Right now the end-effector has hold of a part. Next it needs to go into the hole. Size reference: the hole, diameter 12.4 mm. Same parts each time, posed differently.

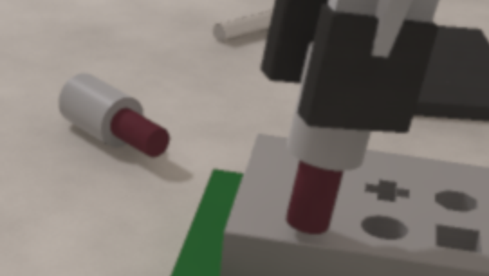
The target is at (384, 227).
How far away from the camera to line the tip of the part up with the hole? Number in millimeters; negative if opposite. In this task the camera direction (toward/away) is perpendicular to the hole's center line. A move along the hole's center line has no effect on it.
9.5

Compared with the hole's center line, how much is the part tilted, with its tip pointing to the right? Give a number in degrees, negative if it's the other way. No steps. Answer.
-5
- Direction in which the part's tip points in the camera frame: [-0.20, 0.88, 0.44]

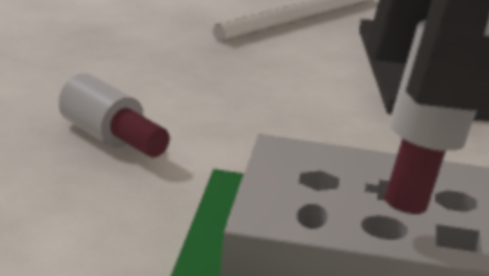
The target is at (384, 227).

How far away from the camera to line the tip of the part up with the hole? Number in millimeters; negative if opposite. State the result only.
1.8

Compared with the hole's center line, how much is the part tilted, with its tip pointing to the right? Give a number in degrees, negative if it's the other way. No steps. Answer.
-6
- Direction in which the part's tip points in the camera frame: [-0.22, 0.87, 0.45]

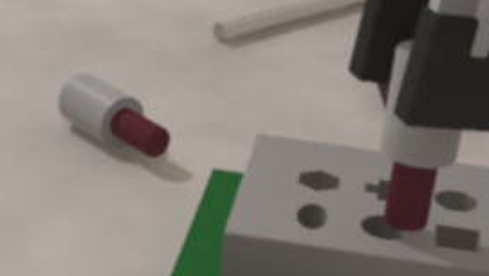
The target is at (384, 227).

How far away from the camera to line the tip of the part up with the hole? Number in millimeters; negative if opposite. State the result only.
0.6
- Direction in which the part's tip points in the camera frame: [-0.10, 0.88, 0.47]

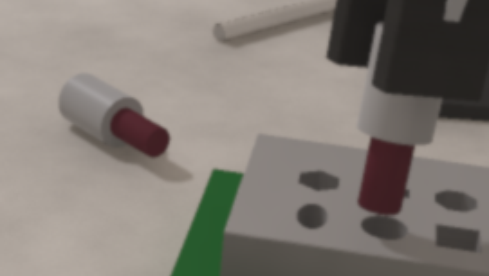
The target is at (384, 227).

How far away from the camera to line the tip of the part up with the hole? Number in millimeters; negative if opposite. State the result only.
3.1

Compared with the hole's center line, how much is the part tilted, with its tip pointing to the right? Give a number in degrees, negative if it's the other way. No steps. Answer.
-2
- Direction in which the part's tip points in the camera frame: [-0.16, 0.93, 0.33]

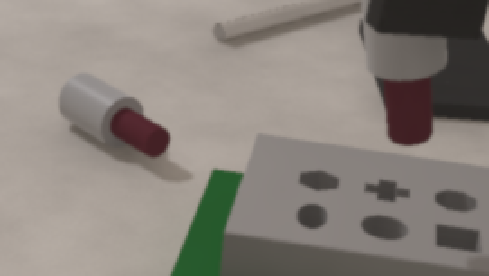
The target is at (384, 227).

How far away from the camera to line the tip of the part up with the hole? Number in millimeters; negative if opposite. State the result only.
-1.3

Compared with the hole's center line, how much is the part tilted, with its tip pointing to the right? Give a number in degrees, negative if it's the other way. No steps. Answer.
12
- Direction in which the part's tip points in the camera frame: [0.12, 0.83, 0.55]

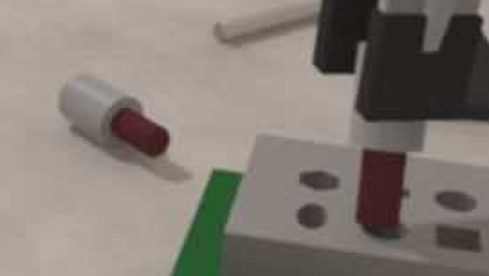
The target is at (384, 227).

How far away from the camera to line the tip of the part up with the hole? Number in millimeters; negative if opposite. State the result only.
2.7

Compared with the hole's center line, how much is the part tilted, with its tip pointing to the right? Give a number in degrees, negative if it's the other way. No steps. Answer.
4
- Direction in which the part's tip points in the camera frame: [-0.09, 0.98, 0.17]

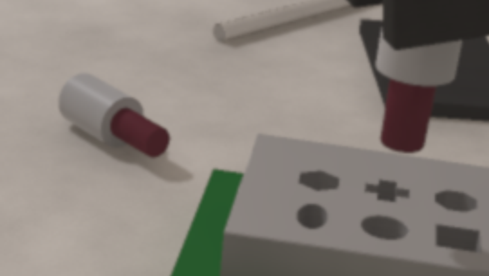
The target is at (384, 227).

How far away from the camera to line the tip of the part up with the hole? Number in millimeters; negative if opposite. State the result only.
-2.6

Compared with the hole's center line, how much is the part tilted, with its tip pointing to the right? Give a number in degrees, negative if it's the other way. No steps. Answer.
0
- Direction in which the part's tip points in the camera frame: [-0.10, 0.86, 0.49]

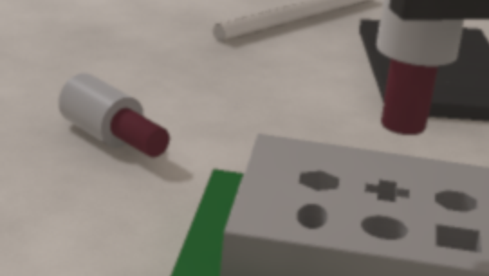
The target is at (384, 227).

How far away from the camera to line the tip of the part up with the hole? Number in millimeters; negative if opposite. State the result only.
0.0

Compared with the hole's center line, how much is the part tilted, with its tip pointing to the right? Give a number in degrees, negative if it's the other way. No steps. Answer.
0
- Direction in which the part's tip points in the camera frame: [-0.10, 0.86, 0.49]
